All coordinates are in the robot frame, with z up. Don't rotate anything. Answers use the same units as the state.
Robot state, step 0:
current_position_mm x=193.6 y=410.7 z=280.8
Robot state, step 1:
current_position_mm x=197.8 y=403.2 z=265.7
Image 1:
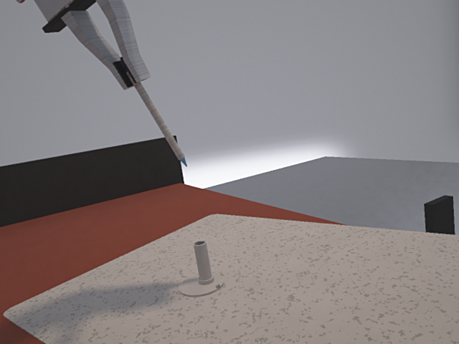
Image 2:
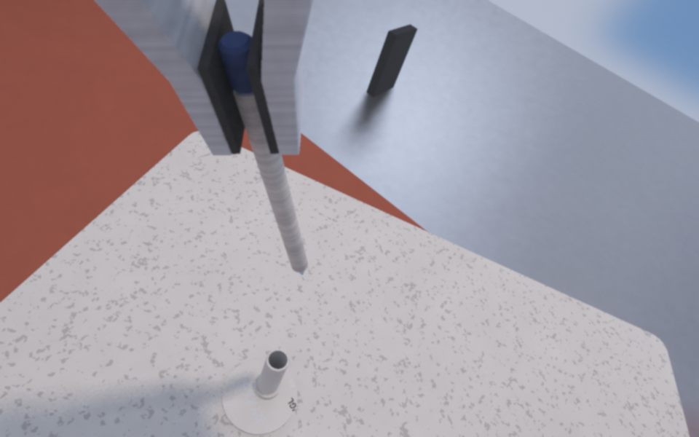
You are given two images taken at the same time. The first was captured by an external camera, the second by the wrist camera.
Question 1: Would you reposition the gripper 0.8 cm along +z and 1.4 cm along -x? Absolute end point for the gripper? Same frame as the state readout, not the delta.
x=183.8 y=403.2 z=273.7
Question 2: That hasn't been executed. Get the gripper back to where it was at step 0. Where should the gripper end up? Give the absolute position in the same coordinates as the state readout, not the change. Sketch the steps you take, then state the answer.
Now at x=197.8 y=403.2 z=265.7
Move by x=-4.2 y=7.5 z=15.1
x: 197.8 - 4.2 = 193.6
y: 403.2 + 7.5 = 410.7
z: 265.7 + 15.1 = 280.8
Answer: x=193.6 y=410.7 z=280.8
